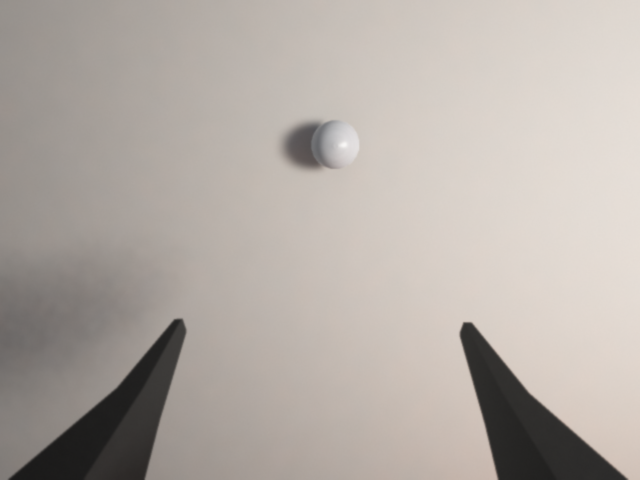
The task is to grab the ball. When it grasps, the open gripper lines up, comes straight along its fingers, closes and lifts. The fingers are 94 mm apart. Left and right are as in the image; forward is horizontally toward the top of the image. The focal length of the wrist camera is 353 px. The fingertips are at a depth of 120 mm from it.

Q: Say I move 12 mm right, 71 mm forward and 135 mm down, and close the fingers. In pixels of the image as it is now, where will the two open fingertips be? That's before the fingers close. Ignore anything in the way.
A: [270, 119] and [415, 120]

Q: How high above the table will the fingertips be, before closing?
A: 27 mm

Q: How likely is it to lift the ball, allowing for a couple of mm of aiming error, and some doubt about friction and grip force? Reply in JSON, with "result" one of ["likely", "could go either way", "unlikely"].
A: {"result": "unlikely"}
